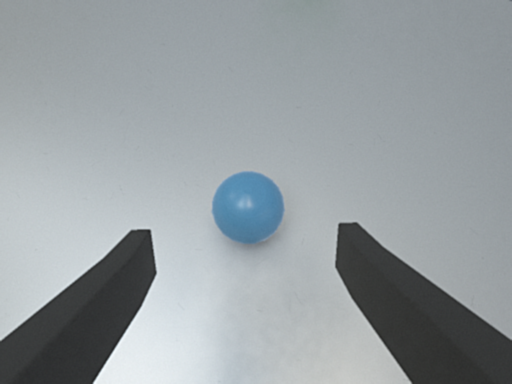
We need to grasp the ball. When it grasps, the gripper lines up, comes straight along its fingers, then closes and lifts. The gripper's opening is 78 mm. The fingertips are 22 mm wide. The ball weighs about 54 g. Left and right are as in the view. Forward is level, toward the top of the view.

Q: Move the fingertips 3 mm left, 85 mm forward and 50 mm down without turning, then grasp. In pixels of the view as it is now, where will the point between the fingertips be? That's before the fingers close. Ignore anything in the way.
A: [244, 149]

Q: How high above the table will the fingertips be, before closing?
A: 66 mm

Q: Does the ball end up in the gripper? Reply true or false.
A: false

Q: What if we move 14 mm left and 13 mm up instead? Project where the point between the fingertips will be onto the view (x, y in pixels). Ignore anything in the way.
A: [209, 239]

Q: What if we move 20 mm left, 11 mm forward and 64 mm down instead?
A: [215, 259]

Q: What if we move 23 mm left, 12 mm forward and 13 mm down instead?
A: [199, 231]

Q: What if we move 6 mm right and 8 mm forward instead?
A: [260, 231]
